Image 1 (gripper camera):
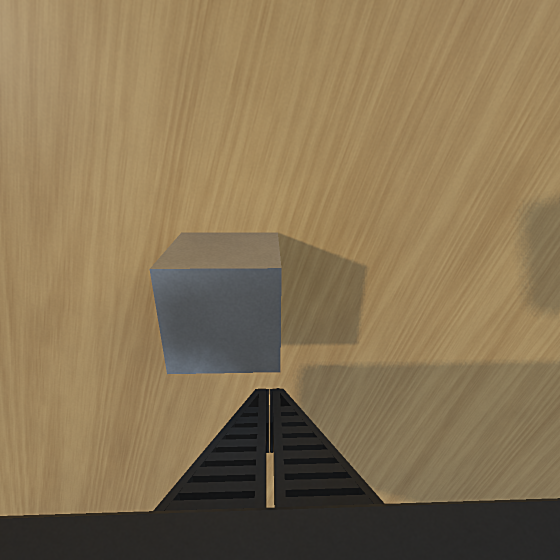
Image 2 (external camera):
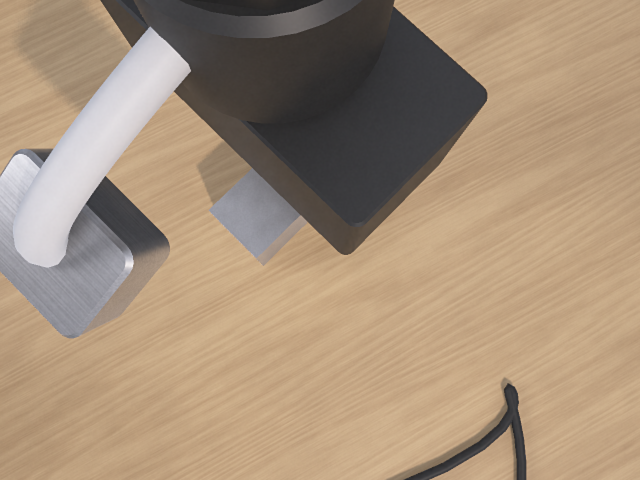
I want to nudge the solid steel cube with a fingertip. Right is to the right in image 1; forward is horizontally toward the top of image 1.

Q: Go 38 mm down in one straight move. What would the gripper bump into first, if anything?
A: The table
